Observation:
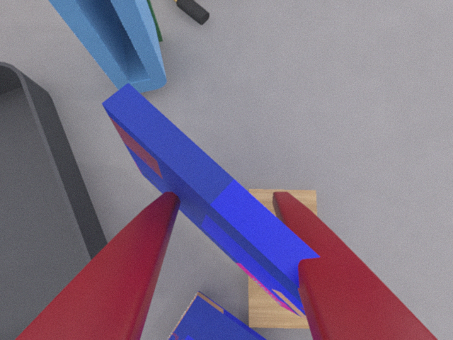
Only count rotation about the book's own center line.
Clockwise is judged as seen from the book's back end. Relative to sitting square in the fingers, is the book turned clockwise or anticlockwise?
clockwise
